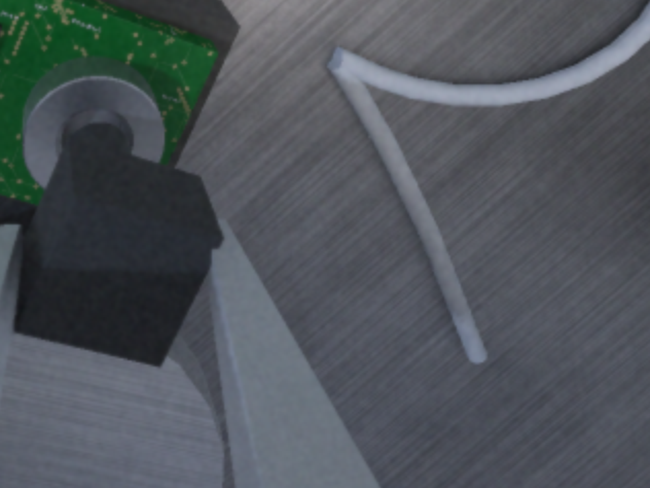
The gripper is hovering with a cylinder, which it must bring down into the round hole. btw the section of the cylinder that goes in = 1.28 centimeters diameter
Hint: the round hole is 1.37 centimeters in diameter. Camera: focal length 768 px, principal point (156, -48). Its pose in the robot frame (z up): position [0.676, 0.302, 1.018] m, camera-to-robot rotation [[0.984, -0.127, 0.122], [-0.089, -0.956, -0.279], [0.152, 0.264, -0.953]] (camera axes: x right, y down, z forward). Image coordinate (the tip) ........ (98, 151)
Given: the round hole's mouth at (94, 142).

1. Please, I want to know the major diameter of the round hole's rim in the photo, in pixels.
67 px

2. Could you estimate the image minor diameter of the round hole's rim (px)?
59 px

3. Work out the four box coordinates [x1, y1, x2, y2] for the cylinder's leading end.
[66, 122, 130, 179]

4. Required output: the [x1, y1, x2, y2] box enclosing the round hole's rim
[61, 112, 127, 172]

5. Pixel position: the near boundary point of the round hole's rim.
(90, 113)

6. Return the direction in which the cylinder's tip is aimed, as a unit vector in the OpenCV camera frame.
[-0.15, -0.26, 0.95]

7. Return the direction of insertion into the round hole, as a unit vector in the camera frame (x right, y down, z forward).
[-0.15, -0.26, 0.95]

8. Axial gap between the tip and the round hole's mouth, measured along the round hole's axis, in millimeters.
5 mm

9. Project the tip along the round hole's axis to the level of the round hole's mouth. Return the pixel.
(96, 137)

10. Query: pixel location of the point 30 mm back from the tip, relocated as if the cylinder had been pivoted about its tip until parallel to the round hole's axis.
(113, 245)

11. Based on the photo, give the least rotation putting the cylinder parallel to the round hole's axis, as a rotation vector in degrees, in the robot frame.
[0, 0, 0]

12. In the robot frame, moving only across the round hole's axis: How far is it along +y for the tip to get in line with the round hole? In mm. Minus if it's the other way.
-1

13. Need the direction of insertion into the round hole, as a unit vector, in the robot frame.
[0.00, 0.00, -1.00]

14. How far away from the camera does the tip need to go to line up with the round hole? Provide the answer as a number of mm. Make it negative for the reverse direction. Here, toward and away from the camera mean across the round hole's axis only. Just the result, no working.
+1

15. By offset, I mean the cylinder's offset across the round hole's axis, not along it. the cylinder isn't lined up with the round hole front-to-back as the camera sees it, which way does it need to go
back, away from the camera

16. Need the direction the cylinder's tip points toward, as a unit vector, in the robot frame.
[0.00, 0.00, -1.00]

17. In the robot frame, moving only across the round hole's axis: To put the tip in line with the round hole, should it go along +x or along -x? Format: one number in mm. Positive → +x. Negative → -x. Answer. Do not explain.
0

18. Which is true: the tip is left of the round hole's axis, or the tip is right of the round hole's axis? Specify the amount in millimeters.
0 mm
